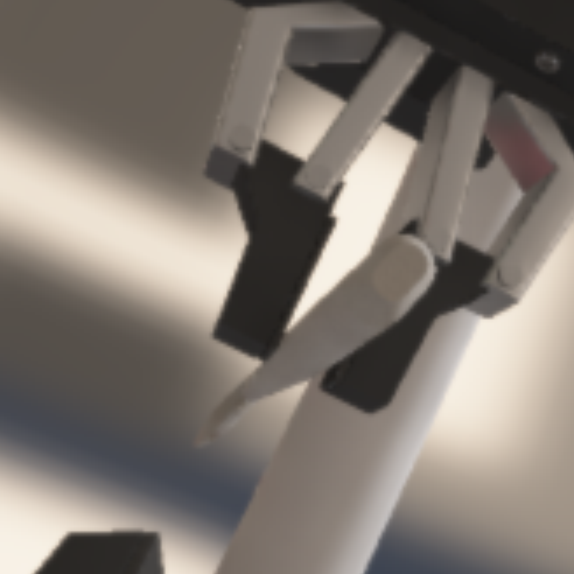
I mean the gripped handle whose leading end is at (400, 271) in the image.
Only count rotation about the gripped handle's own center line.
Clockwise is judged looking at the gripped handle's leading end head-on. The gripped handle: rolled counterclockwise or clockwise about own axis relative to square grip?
Clockwise
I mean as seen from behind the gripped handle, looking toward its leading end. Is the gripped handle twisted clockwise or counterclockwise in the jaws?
Counterclockwise
